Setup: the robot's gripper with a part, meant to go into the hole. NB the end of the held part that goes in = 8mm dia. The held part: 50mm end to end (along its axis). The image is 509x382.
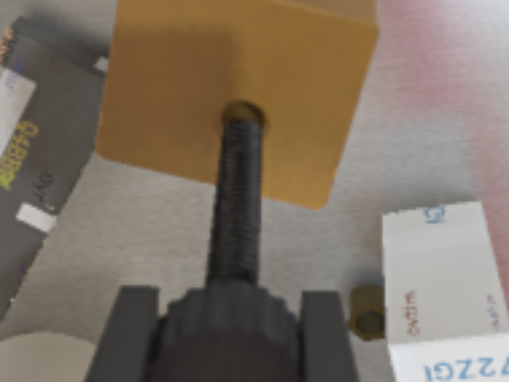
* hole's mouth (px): [241, 124]
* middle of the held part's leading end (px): [242, 134]
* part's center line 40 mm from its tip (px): [229, 312]
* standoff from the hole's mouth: 3 mm
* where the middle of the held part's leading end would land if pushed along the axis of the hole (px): [245, 124]
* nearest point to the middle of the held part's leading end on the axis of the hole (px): [238, 134]

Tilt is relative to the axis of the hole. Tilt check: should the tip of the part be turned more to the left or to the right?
right

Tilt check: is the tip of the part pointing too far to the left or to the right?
left

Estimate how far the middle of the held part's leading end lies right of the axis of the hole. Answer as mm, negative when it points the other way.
1
